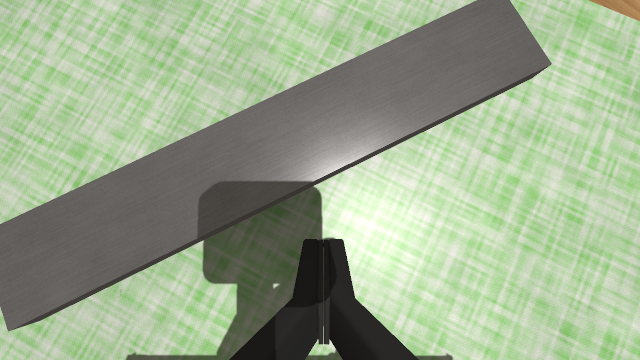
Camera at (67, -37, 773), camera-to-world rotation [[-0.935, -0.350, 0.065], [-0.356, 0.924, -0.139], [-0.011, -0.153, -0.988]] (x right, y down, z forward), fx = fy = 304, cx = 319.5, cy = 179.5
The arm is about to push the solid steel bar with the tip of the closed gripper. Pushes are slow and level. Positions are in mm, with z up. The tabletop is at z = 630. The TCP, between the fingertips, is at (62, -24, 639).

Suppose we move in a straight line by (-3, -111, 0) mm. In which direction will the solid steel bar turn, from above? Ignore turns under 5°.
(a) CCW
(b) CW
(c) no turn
a

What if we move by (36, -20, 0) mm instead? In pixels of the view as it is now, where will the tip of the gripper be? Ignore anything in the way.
(262, 187)
